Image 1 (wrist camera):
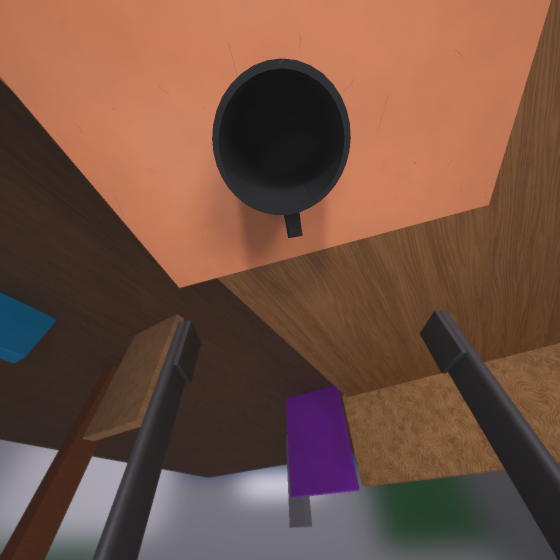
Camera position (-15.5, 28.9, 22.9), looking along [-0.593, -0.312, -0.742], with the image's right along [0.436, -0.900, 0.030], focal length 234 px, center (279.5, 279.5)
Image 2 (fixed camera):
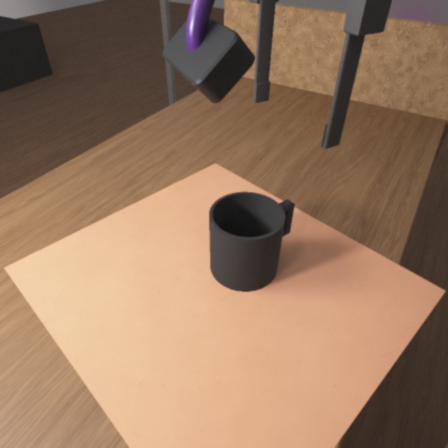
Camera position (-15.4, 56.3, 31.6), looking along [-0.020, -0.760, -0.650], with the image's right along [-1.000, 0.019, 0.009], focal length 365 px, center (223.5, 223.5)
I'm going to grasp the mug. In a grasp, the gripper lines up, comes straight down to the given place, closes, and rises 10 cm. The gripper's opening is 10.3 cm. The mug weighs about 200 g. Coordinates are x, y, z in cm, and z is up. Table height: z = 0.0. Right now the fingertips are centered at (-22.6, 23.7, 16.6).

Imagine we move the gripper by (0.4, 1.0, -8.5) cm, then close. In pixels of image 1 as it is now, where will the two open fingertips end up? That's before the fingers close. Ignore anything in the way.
(212, 223) and (360, 218)

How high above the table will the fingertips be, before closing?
8.1 cm

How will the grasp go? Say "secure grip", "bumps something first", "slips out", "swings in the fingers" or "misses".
misses

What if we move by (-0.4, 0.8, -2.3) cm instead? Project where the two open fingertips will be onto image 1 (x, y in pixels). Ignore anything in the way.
(189, 295) and (387, 287)

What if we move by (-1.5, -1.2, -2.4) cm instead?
(220, 316) and (398, 309)

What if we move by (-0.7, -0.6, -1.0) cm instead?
(210, 324) and (414, 316)

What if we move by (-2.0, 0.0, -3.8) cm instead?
(204, 297) and (369, 290)
